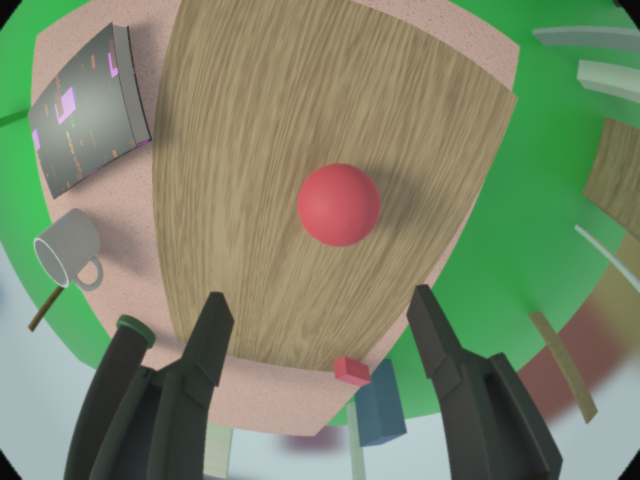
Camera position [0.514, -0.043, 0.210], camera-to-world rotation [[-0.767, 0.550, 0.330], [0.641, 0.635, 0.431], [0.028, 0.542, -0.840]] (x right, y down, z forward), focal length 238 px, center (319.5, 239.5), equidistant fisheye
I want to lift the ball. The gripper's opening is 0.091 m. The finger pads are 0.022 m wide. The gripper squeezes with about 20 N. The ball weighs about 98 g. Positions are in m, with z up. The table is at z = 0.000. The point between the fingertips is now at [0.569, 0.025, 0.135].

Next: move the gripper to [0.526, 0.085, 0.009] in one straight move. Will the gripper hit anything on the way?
Yes.

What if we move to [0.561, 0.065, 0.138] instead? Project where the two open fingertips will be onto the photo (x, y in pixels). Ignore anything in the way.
[295, 343] and [448, 328]

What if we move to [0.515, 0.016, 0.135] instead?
[293, 236] and [494, 230]

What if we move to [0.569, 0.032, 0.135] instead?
[239, 314] and [415, 306]

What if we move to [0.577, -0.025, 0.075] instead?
[191, 201] and [329, 192]
